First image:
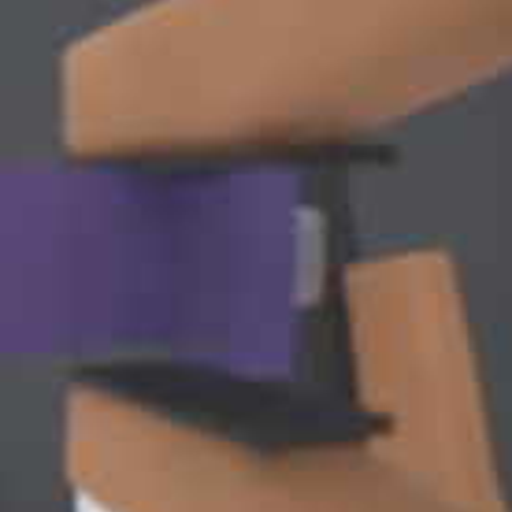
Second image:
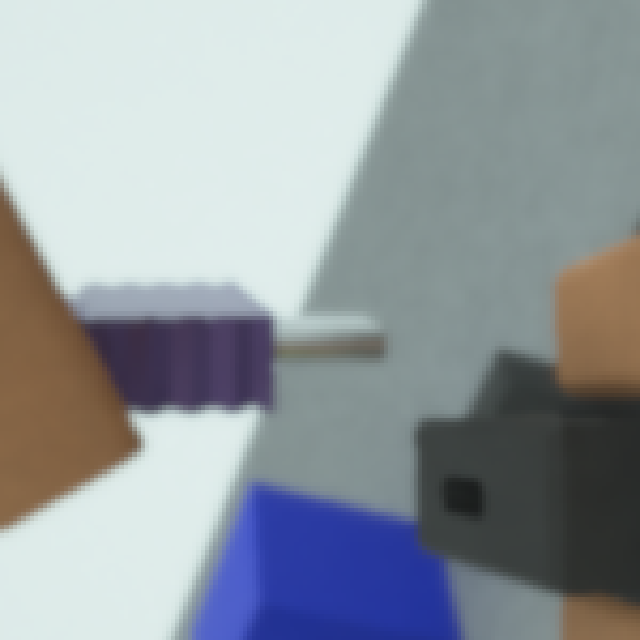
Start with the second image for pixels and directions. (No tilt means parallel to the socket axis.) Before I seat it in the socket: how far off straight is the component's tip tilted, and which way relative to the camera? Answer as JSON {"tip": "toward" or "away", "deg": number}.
{"tip": "toward", "deg": 2}

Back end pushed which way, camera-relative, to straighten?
Toward the camera.

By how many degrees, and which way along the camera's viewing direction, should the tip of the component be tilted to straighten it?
2° away from the camera

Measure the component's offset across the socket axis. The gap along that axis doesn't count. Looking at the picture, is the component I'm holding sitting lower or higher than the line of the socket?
higher

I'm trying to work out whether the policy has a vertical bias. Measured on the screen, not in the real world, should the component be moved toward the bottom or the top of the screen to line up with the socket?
Bottom

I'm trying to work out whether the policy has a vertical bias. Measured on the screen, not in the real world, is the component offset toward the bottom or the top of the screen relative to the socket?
Top
